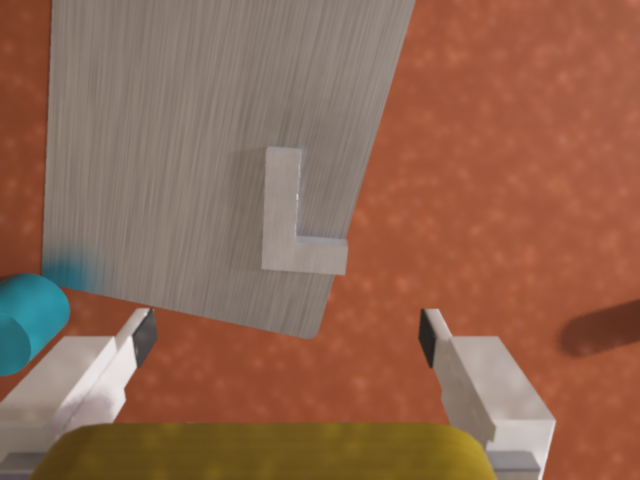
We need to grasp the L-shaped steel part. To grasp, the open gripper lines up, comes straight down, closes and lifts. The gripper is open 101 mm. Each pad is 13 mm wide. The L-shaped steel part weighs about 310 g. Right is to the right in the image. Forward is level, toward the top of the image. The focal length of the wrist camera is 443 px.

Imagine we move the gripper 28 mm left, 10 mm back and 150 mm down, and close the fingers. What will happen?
It's held firmly, and lifts cleanly.
